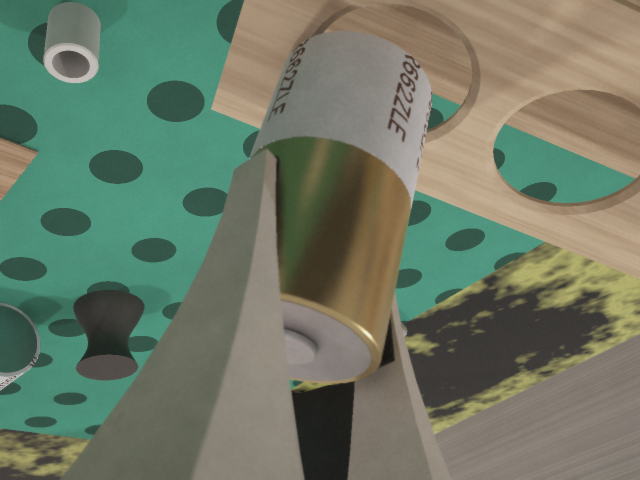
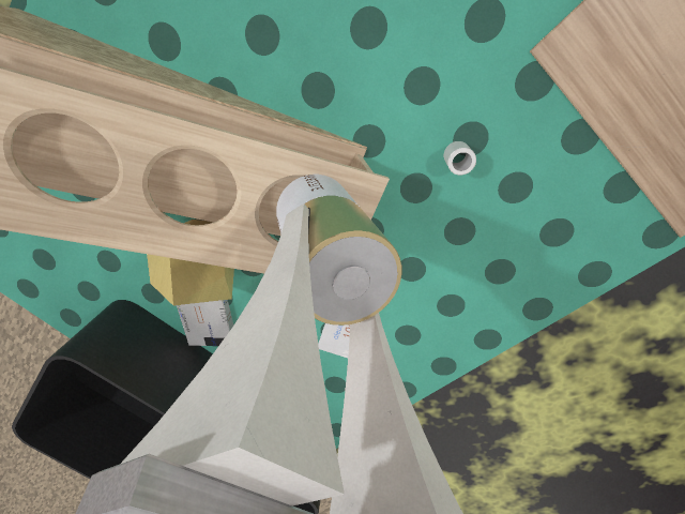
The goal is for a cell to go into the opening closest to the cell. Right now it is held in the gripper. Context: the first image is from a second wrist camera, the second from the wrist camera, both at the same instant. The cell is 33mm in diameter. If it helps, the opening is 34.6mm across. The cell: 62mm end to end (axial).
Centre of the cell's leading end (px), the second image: (313, 210)
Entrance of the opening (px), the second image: (298, 214)
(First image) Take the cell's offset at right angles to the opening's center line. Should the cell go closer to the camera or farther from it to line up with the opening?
Closer
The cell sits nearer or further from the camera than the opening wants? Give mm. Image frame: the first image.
Further, 3.3 mm.
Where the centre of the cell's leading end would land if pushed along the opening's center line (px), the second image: (313, 208)
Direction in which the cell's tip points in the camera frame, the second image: [-0.23, -0.45, 0.87]
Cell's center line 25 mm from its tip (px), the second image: (325, 233)
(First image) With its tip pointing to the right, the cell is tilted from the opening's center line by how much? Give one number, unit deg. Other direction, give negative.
2
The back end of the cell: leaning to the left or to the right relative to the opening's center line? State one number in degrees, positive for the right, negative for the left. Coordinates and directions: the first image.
-2
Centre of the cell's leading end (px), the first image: (356, 91)
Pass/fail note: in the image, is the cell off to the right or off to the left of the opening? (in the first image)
Off to the left
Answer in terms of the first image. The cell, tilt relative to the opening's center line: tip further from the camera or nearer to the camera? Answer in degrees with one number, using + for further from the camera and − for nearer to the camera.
-7
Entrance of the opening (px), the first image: (389, 79)
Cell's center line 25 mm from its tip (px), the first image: (331, 180)
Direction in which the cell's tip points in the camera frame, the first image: [0.23, -0.81, 0.54]
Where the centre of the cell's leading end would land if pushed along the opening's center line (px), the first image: (357, 86)
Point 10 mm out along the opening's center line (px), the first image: (383, 109)
